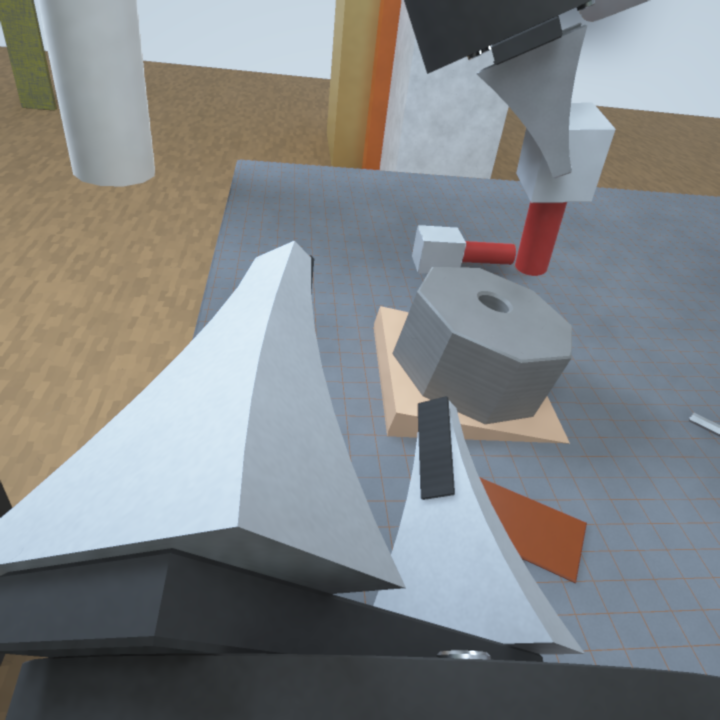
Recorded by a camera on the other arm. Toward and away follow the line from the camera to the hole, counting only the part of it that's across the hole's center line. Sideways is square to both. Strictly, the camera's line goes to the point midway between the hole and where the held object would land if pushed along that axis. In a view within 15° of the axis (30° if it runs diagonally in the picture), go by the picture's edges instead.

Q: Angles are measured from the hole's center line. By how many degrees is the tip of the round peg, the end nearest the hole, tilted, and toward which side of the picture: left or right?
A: 11° to the right
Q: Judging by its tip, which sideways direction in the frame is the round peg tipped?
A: Right
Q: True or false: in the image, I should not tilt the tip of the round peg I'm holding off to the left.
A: False
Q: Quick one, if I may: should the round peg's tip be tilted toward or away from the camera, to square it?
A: Toward
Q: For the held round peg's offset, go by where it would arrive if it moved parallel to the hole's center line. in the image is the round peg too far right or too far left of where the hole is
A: too far right
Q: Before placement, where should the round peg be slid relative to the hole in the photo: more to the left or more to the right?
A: It should be slid more to the left.
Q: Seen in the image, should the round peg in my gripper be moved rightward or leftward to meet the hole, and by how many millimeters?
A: Leftward, 7.8 mm
